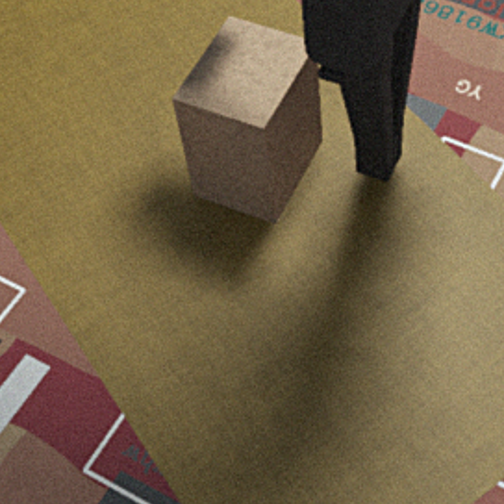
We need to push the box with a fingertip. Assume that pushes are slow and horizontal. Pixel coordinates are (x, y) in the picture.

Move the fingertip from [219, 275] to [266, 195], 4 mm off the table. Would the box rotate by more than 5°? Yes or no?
Yes
